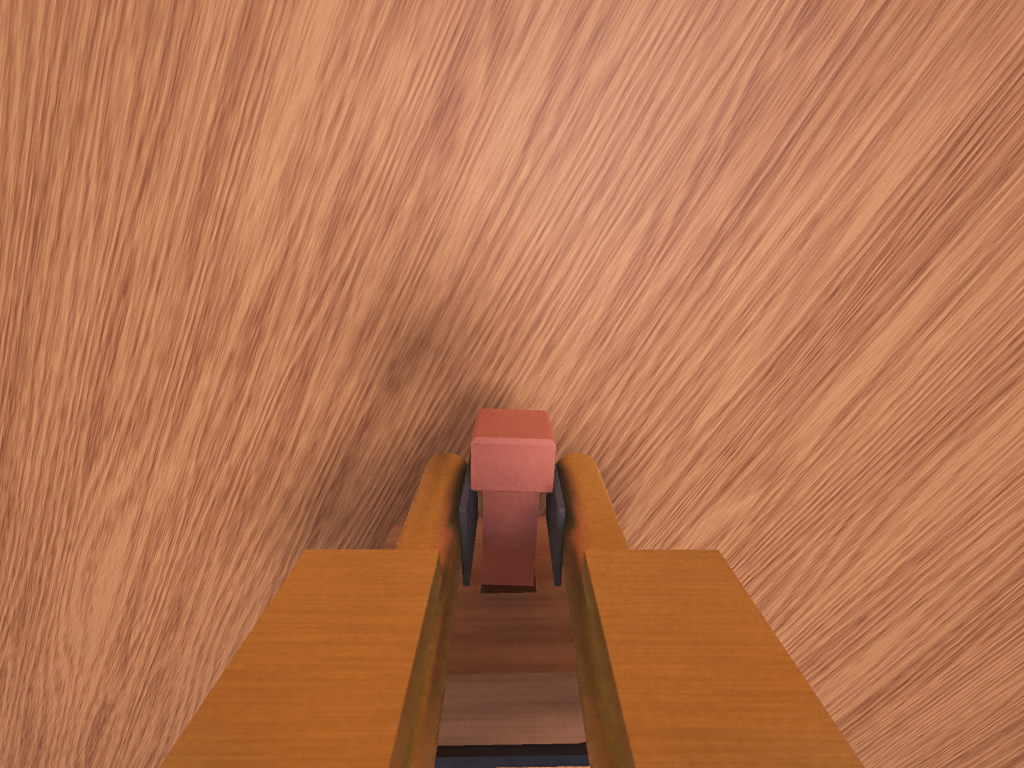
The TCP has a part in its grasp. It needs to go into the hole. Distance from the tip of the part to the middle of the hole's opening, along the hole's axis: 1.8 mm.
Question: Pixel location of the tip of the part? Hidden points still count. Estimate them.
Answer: [507, 568]

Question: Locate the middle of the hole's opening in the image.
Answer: [508, 571]

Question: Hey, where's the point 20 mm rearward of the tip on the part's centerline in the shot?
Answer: [510, 506]

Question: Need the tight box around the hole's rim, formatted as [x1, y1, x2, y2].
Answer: [480, 551, 536, 593]

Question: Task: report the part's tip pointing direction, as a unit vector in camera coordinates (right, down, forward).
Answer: [-0.04, 0.95, 0.32]

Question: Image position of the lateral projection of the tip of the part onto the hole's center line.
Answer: [508, 566]

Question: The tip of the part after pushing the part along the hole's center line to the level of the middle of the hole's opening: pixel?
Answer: [507, 573]

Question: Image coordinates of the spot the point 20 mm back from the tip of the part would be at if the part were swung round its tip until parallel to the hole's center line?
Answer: [505, 506]

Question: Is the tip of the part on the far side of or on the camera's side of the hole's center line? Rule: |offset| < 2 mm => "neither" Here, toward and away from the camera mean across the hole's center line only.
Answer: neither

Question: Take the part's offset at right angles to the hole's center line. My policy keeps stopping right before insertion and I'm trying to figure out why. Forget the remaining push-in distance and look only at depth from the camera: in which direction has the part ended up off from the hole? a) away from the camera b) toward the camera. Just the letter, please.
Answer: b

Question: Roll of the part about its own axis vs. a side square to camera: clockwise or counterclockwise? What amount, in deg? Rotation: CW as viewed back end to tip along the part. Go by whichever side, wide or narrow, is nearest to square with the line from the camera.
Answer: 1° counterclockwise

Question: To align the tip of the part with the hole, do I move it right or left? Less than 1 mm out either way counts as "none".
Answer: none

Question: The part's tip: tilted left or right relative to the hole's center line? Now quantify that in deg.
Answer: 4° left

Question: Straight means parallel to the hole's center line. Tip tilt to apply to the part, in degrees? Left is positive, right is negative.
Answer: -4°
